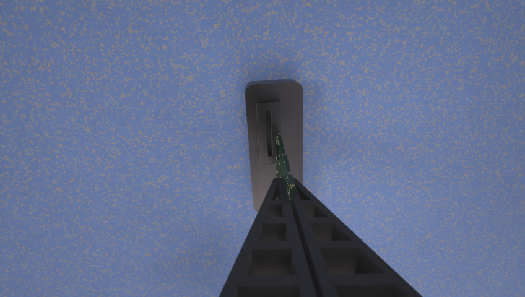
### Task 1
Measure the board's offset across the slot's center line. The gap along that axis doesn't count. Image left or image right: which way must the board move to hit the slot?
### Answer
Image left
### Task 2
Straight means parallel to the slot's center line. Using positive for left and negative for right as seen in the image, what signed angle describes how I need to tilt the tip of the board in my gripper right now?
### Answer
3°
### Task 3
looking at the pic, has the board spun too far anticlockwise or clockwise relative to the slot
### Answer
clockwise
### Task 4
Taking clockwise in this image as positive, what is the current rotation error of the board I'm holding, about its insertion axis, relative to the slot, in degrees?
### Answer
+3°
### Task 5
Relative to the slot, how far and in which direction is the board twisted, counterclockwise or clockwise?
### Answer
It's twisted 3° clockwise.
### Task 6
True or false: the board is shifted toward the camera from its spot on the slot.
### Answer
False
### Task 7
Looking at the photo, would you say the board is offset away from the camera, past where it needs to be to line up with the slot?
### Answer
Yes
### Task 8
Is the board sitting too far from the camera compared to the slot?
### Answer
Yes
